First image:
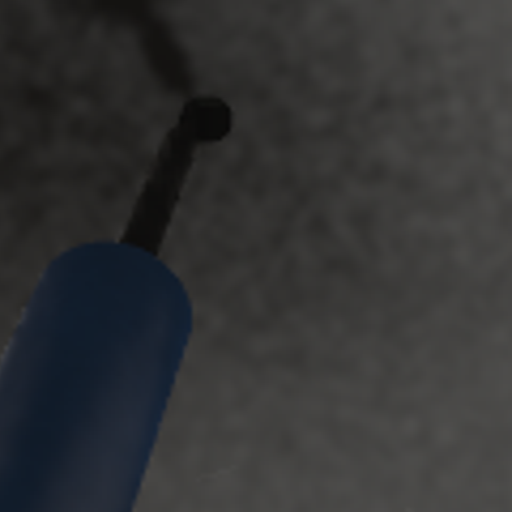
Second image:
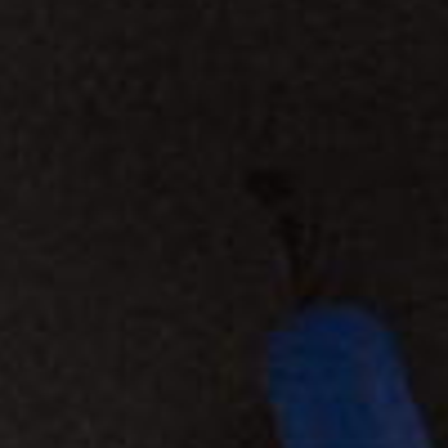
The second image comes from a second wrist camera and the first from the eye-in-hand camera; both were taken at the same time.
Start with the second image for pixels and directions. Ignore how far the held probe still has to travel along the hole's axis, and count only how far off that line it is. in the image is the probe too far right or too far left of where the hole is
too far right
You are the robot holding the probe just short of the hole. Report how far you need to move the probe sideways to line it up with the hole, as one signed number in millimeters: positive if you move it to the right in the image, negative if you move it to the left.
-1 mm
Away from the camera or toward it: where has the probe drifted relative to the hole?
Away from it
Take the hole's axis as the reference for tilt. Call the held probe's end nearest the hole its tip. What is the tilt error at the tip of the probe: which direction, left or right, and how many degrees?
Left, 7.4°
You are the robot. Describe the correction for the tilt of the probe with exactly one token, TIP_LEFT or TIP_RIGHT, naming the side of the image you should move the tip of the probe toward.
TIP_RIGHT
